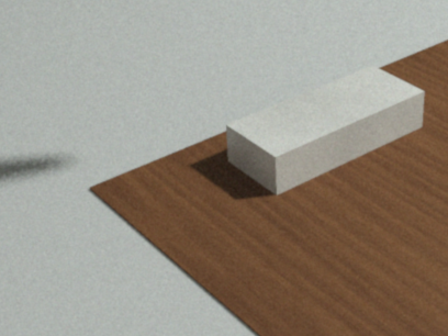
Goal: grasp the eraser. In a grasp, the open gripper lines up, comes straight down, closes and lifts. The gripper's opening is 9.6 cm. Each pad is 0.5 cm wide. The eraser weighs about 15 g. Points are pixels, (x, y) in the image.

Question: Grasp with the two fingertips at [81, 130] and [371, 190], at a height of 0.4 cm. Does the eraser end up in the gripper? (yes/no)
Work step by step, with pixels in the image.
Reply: Way in: clear.
The fingers overlap it by 0.9 cm from their tips.
They meet a corner or a slope.
That's too steep for friction to hold.
Answer: no
